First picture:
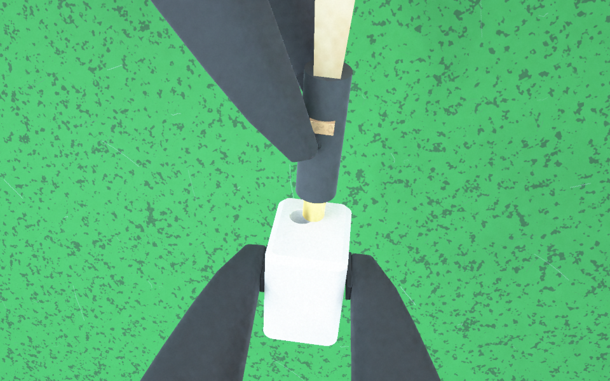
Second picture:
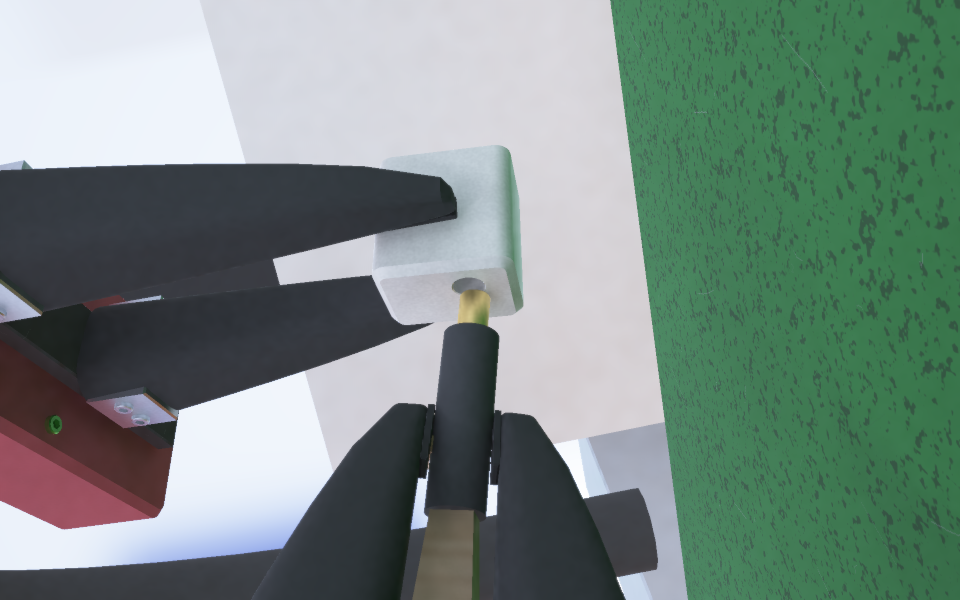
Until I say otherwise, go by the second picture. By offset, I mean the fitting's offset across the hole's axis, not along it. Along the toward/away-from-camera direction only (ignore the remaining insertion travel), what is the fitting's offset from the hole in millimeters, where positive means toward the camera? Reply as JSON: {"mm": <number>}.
{"mm": -3.3}
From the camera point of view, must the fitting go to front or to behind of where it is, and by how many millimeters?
To front, 3.3 mm
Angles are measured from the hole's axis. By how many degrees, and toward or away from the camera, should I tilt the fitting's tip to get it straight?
2 degrees, away from the camera.
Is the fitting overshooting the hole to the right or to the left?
right
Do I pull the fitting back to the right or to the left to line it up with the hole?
left
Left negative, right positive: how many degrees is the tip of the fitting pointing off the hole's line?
5°
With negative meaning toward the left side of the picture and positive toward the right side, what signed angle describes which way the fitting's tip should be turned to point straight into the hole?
-5°
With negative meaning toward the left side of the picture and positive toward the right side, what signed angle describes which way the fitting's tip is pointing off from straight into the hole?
+5°
